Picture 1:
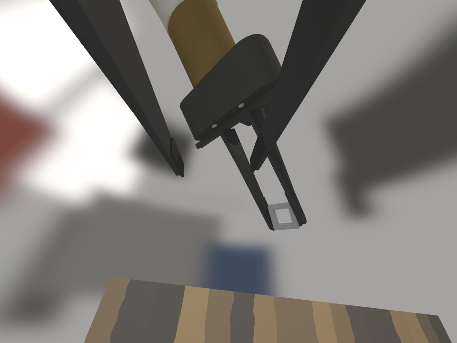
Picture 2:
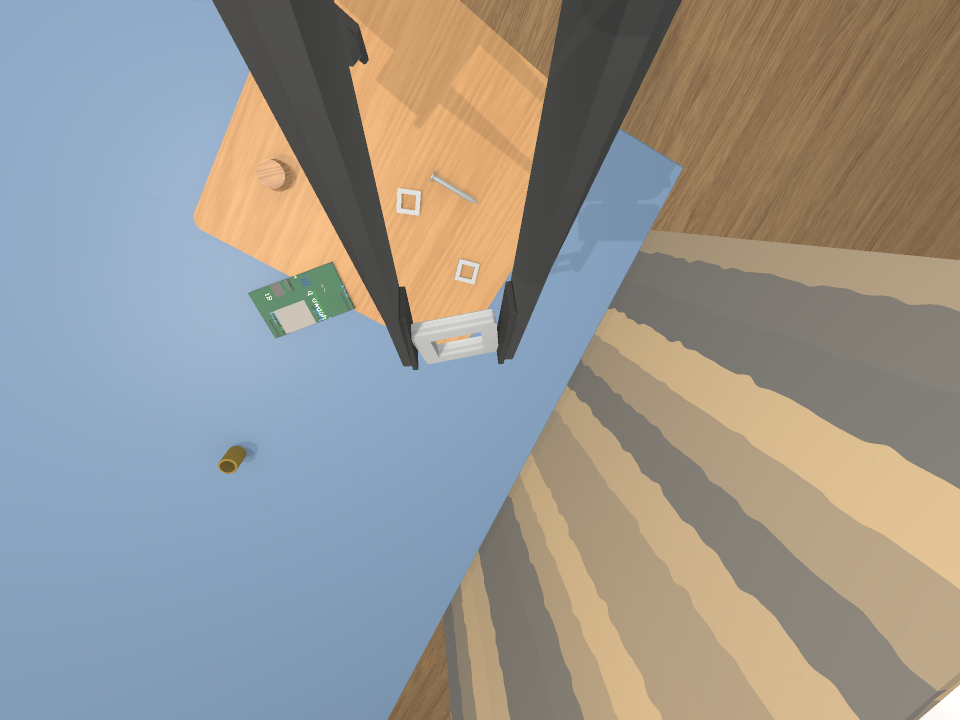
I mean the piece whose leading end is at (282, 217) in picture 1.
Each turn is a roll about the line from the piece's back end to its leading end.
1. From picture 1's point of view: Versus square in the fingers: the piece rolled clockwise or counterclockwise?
Clockwise
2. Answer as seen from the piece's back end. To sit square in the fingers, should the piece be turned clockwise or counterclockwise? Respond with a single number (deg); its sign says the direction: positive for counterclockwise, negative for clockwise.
-8
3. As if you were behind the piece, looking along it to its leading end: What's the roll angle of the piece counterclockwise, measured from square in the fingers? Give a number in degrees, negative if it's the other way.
8
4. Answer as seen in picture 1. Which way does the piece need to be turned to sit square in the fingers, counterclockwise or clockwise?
Counterclockwise
